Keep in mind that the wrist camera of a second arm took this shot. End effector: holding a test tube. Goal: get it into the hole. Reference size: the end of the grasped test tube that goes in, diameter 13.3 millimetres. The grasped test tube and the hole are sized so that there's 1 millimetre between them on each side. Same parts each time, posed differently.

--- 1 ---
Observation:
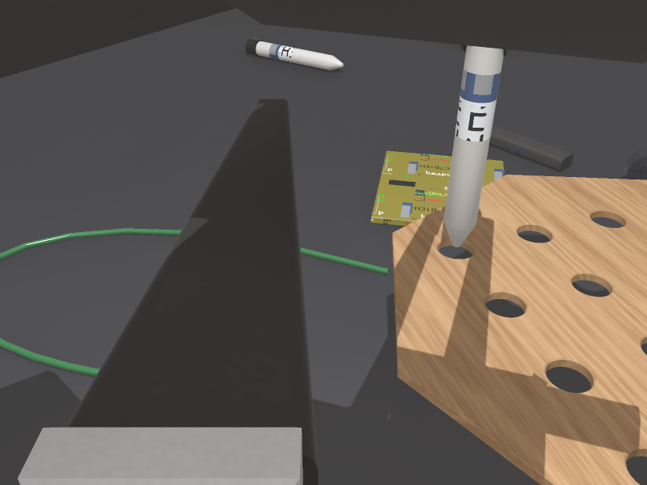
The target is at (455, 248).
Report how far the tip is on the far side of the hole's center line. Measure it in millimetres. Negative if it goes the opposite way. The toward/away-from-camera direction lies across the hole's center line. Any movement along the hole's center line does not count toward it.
0.0
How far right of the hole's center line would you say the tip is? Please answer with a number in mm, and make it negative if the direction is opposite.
0.0
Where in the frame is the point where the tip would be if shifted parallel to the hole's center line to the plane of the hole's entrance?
(455, 248)

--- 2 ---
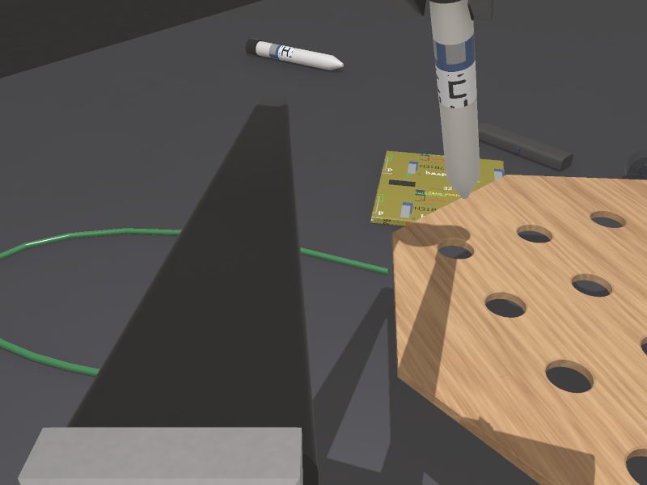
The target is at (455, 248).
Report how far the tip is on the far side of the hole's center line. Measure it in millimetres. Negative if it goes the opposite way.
5.5
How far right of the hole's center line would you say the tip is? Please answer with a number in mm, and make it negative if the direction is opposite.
0.4
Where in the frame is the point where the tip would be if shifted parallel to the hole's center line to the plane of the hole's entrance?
(457, 241)

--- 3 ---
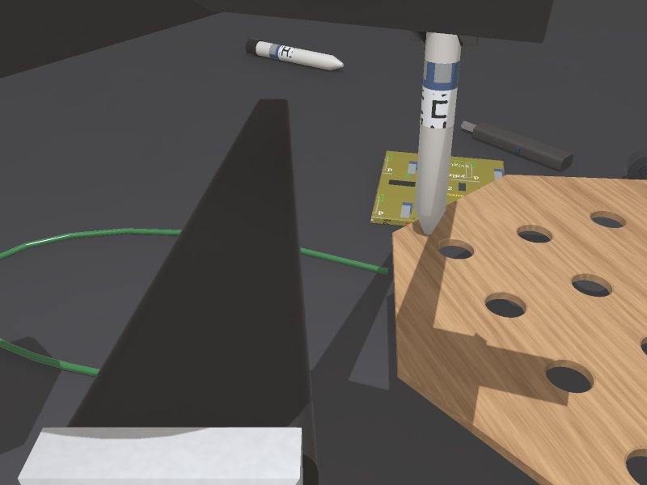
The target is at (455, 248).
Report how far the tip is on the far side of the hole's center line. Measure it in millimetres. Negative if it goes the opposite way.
9.0
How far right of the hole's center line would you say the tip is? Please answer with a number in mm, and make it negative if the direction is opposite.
-12.7
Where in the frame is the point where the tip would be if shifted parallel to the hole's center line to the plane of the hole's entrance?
(427, 233)

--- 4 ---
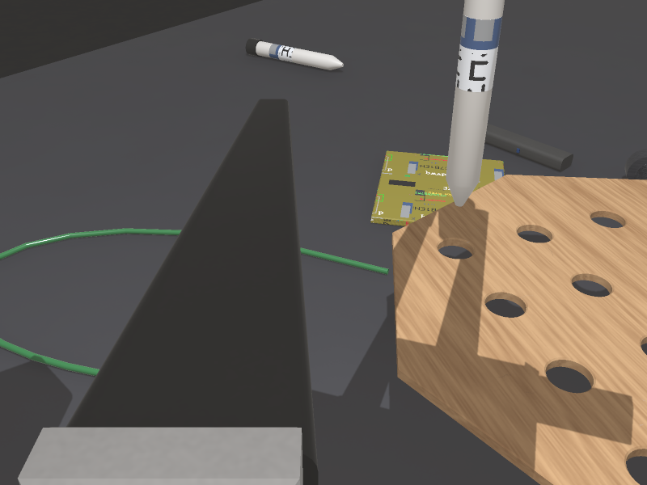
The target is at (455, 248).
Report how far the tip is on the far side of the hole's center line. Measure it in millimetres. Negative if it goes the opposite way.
1.7
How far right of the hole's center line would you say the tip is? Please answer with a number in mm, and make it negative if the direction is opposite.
-1.2
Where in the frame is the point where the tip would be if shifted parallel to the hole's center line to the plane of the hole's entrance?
(453, 245)
